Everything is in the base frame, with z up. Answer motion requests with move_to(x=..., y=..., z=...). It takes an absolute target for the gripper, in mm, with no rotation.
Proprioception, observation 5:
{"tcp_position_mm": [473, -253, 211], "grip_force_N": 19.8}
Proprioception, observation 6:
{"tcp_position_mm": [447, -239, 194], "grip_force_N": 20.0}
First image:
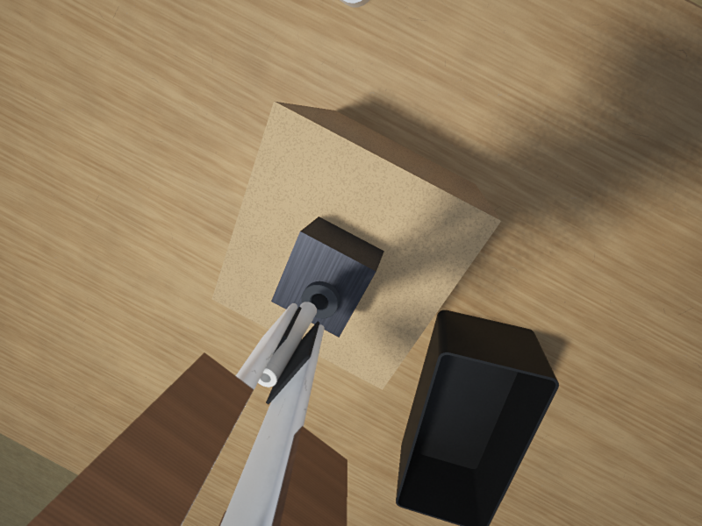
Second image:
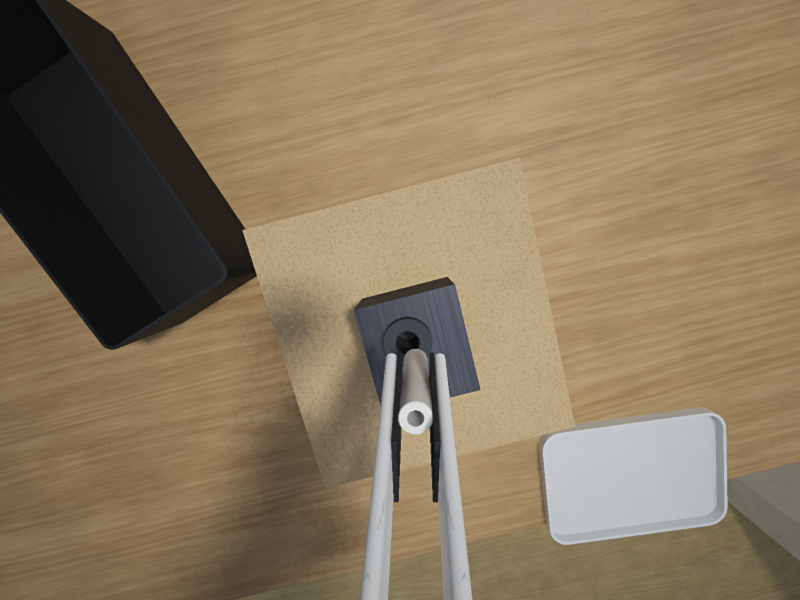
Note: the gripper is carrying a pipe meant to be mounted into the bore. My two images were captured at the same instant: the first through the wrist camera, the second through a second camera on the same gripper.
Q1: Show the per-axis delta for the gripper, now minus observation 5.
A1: [-26, 14, -17]
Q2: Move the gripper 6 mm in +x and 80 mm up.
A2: move_to(x=453, y=-239, z=274)
